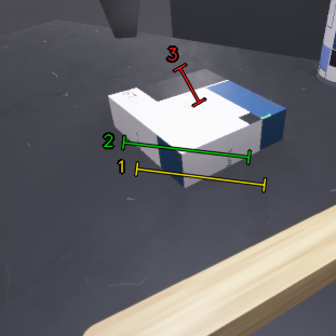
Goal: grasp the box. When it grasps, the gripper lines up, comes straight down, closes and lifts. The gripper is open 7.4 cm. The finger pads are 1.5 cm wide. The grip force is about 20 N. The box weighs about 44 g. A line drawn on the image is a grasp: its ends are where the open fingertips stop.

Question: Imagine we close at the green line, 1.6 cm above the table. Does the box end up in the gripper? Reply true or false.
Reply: false
